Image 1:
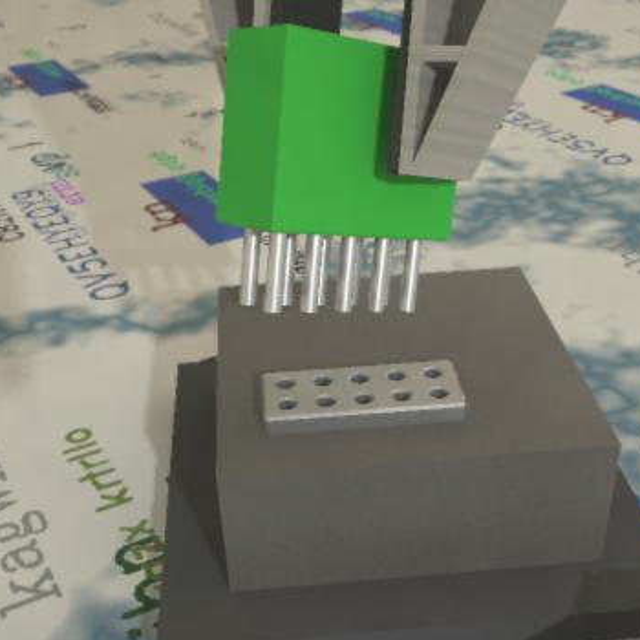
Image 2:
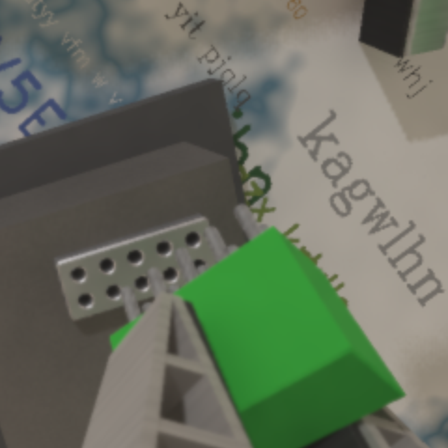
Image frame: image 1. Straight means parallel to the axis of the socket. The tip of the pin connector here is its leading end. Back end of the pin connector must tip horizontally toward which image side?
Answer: Left
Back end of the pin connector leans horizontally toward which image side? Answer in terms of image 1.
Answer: Right
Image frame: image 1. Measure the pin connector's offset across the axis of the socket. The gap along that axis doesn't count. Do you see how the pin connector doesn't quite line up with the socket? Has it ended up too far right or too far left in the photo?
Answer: It's ended up too far left.
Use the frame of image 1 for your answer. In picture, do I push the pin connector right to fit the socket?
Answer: Yes
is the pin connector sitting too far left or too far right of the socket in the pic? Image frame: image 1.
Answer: too far left
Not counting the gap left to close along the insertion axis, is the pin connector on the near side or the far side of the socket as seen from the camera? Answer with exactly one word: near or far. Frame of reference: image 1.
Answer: near
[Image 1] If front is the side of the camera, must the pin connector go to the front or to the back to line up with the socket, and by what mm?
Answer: To the back, 6.2 mm.
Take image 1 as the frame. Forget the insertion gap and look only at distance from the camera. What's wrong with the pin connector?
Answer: Too close to the camera.
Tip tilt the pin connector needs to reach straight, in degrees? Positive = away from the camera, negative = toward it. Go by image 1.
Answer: +20°
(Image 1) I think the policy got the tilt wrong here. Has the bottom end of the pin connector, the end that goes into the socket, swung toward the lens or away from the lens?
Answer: toward
